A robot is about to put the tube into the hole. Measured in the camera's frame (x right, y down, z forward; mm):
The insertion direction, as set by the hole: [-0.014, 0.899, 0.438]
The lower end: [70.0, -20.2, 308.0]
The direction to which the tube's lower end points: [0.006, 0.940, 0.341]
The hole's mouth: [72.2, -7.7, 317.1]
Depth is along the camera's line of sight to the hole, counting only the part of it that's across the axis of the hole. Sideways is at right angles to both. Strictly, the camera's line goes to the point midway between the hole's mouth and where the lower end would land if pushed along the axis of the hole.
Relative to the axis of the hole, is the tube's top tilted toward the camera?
no
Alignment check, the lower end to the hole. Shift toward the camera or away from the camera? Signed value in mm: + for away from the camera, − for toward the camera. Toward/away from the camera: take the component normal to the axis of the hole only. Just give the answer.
3
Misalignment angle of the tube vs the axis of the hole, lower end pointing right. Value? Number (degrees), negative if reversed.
2.6
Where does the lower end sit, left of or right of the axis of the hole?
left
